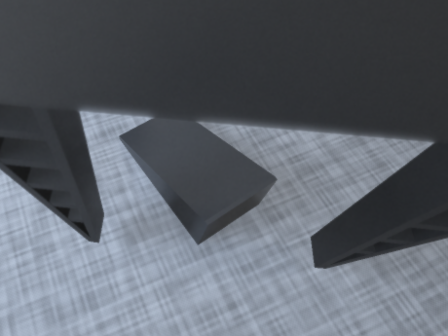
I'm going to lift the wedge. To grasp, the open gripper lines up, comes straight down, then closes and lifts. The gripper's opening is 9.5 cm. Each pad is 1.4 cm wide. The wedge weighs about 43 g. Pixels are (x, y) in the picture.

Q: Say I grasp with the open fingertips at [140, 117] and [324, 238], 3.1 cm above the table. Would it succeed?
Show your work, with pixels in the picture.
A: Way in: clear.
Between the pads: nothing. They close 0.2 cm short of it.
Answer: No.
